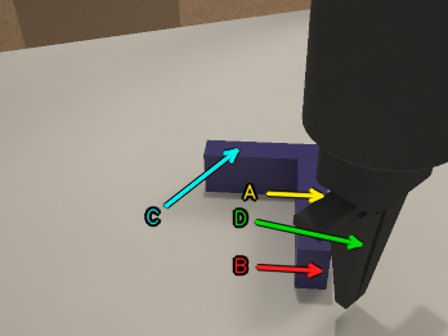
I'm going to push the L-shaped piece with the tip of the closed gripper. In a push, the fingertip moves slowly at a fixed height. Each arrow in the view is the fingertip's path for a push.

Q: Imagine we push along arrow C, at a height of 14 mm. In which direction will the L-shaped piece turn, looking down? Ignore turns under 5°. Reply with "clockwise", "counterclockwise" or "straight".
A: clockwise
